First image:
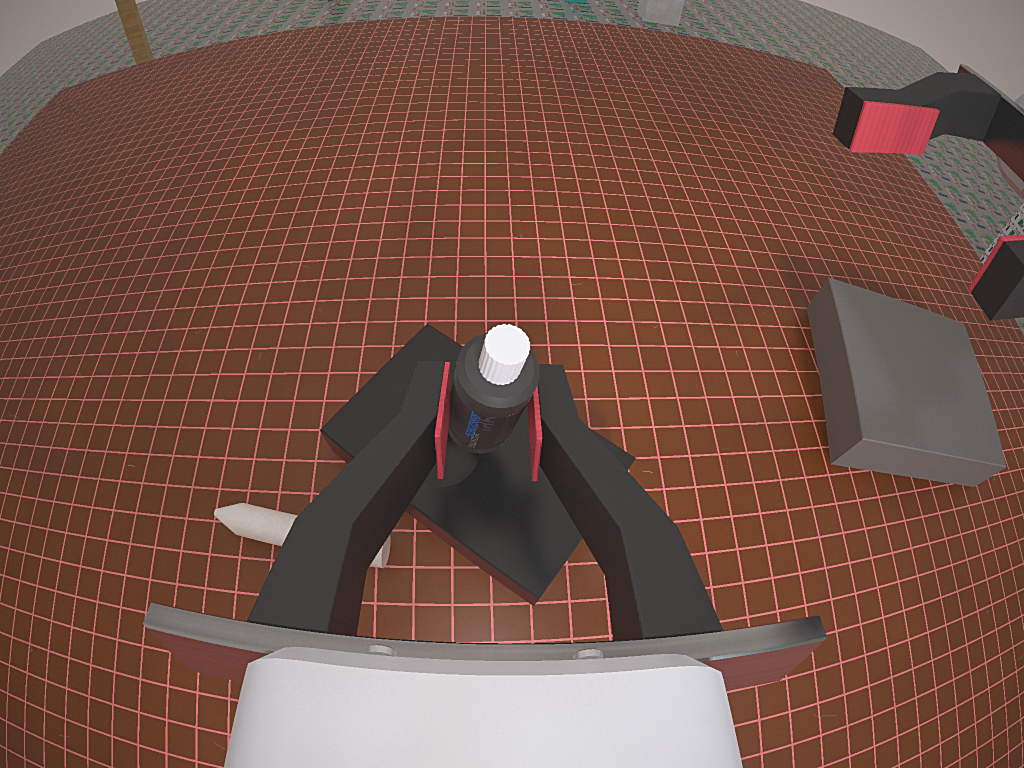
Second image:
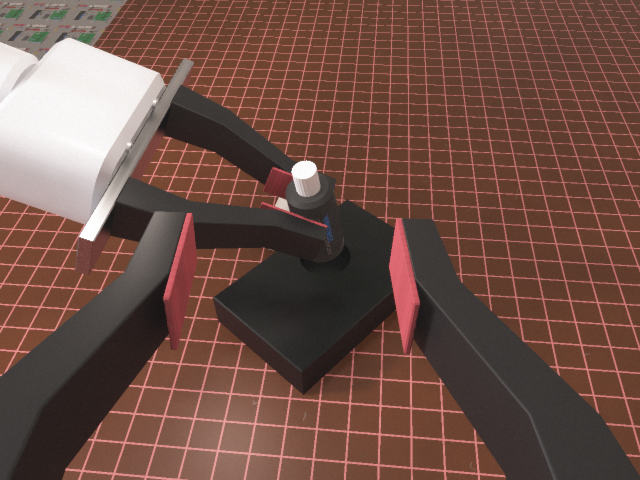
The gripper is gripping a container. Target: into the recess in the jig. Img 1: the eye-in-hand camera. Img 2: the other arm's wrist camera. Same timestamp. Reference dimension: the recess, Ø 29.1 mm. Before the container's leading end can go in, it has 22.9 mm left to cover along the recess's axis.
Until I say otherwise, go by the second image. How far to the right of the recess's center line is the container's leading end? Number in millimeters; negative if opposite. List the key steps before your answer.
Bottom at [322, 246], recess at [325, 256]
Gap along the axis ≈ 22.9 mm
Pushed straight in, it lands at [323, 275]
Its miss has a component of 1.8 px to the left
Scale that way ≈ 1.78 px/mm
Offset = 1.8 / 1.78 = 1.0 mm
So: -1.0
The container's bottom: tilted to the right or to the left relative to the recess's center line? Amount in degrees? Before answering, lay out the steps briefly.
Bottom at [322, 246]
50 mm back along its center line: [307, 181]
If it were straight, that would be at [321, 172]
The difference has a component of 14.5 px to the left
At about 2.16 px/mm, that's 14.5 / 2.16 = 6.7 mm
Its upper end leans asin(6.7 / 50) = 8° that way, so its bottom points to the right
So: right, 8 deg
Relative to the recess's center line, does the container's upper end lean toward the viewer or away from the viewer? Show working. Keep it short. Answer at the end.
If it were straight, the container would be seen about 44° from end-on
It's seen about 38° from end-on
Its upper end leans 44 - 38 = 6° toward the viewer, so its bottom points away from the viewer
So: toward
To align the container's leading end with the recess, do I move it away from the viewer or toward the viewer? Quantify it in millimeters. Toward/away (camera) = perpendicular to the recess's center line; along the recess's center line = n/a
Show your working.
The second image: bottom at [322, 246], recess at [325, 256]
The first image: bottom at [478, 423], recess at [441, 451]
Let g be the gap along the axis, d the offset away from the second image's camera, and s the offset to the right in the second image
s ≈ -1.0 mm
In the second image it looks 5.0 mm out along the axis: 0.68 g + 0.73 d = 5.0
In the first image it looks 14.4 mm across the axis (right is positive): -1.0 d + 0.08 s = 14.4
Solving: g = 22.9 mm, d = -14.5 mm
So: away, 14.5 mm
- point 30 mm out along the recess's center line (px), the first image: [435, 415]
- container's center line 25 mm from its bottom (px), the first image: [488, 395]
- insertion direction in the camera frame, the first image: [-0.05, 0.52, 0.85]
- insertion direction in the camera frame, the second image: [0.02, 0.70, 0.71]
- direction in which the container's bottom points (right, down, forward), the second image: [0.15, 0.61, 0.78]
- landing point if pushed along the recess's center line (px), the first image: [479, 450]
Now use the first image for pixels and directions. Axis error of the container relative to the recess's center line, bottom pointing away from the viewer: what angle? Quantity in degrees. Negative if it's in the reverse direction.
8
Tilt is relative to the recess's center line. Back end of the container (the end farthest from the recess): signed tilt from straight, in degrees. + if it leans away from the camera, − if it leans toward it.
-8°
